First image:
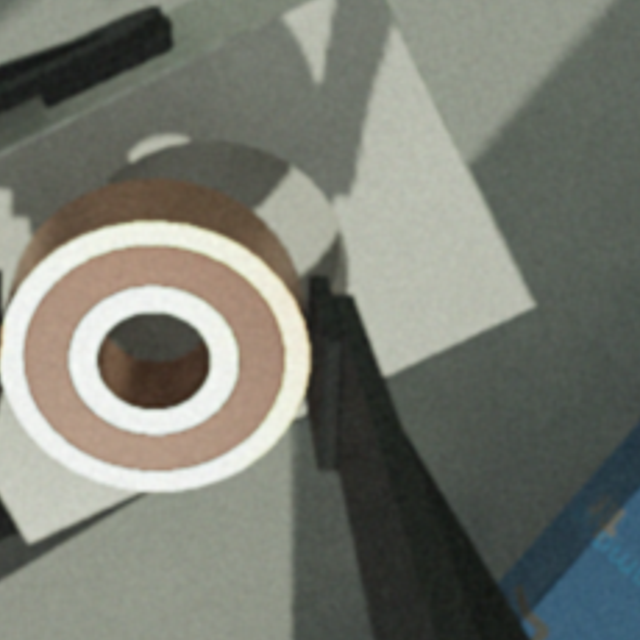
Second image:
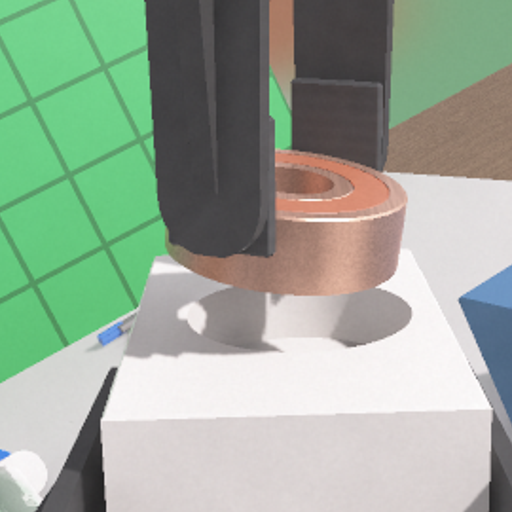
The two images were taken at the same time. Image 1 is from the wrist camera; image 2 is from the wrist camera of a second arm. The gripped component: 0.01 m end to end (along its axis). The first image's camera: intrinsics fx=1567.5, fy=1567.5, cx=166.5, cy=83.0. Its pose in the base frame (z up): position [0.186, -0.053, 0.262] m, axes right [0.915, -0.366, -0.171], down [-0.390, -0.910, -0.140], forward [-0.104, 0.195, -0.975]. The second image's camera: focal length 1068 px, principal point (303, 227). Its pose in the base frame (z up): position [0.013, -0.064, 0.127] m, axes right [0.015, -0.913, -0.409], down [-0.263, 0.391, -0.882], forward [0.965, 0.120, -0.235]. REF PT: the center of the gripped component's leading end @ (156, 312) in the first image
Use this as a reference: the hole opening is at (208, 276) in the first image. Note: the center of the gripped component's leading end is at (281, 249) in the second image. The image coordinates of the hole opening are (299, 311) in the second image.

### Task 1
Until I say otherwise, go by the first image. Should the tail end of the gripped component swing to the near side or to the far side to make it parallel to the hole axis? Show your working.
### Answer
If it were straight, the gripped component would be seen about 21° from end-on
It's seen about 30° from end-on
Its tail end leans 30 - 21 = 9° to the far side, so its leading end points to the near side
=> Near side
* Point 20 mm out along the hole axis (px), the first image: (213, 342)
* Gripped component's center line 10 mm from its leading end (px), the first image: (153, 360)
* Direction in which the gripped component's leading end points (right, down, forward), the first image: [0.02, -0.36, 0.93]
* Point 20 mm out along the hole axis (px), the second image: (297, 179)
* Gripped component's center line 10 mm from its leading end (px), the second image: (289, 181)
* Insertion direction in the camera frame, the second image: [0.01, 0.97, 0.25]
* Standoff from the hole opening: 11.1 mm
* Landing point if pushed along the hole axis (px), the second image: (283, 324)
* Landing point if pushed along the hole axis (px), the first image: (156, 277)

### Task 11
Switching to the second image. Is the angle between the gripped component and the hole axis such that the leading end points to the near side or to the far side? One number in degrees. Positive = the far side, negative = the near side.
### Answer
5

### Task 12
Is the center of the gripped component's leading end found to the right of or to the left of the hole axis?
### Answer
Left
